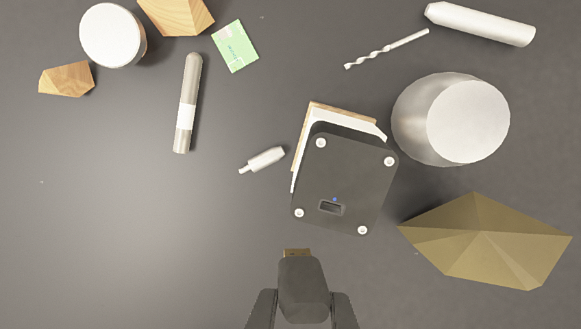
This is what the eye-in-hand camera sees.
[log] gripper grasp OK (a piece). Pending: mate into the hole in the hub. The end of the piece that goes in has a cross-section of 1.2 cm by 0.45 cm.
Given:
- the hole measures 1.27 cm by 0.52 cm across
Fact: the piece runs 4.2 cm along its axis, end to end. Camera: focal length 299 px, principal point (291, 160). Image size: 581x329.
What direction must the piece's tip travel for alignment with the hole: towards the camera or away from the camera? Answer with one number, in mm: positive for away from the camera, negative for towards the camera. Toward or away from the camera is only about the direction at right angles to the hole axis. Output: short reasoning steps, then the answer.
Tip at (296, 252), hole at (331, 207)
Gap along the axis ≈ 29.7 mm
Pushed straight in, it lands at (299, 221)
Its miss has a component of 13.1 px away from the camera
Scale that way ≈ 1.63 px/mm
Offset = 13.1 / 1.63 = 8.0 mm
So: -8.0
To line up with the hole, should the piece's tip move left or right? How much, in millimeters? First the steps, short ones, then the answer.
Tip at (296, 252), hole at (331, 207)
Gap along the axis ≈ 29.7 mm
Pushed straight in, it lands at (299, 221)
Its miss has a component of 32.7 px left
Scale that way ≈ 1.81 px/mm
Offset = 32.7 / 1.81 = 18.1 mm
So: Right, 18.1 mm
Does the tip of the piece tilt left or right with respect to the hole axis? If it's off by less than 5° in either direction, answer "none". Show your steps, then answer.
Tip at (296, 252)
30 mm back along its center line: (303, 291)
If it were straight, that would be at (293, 301)
The difference has a component of 10.4 px right
At about 2.72 px/mm, that's 10.4 / 2.72 = 3.8 mm
Its tail end leans asin(3.8 / 30) = 7° that way, so its tip points left
So: Left
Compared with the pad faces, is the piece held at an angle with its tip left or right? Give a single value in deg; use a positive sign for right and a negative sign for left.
-7
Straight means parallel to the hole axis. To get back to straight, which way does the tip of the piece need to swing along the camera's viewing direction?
Toward the camera
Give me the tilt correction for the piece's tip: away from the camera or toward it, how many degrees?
Toward the camera, 8°
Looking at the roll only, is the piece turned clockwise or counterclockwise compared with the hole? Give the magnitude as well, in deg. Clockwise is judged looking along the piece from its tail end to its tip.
Counterclockwise, 14°
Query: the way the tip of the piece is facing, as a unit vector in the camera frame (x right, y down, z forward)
[-0.06, -0.17, 0.98]
